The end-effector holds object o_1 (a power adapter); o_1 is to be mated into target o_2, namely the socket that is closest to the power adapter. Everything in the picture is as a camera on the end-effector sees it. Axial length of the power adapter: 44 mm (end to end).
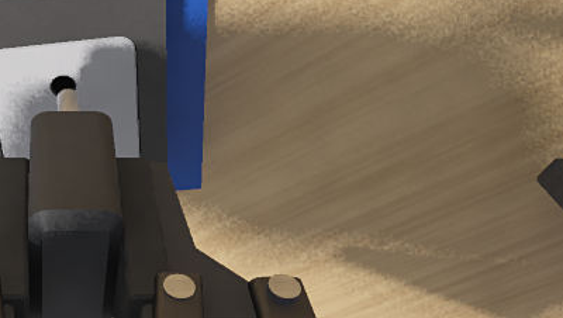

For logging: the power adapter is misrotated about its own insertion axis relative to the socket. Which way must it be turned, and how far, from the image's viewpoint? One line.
counterclockwise 7 degrees

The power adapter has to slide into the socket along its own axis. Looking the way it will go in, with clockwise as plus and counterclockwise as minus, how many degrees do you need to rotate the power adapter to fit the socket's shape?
-7°

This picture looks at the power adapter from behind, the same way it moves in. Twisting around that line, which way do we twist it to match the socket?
Counterclockwise.

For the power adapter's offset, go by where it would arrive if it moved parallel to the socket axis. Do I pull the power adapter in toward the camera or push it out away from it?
Push it out away from the camera, 6 mm.

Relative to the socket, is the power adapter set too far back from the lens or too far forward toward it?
Too far forward toward the lens, 6 mm.

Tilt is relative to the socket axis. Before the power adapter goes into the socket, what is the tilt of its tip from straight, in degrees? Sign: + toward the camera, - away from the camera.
+2°

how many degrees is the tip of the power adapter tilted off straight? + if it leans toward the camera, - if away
+2°

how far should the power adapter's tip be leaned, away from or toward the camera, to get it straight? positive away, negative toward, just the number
+2°
